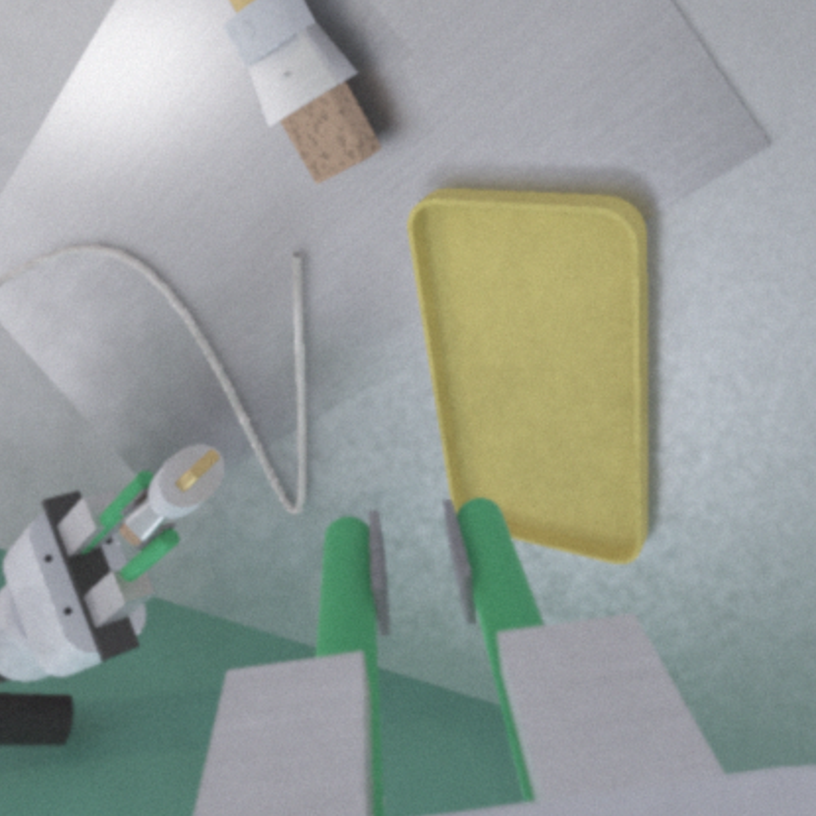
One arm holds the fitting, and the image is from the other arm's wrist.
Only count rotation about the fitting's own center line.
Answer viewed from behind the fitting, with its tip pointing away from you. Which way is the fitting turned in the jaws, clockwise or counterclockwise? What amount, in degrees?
clockwise, 25 degrees
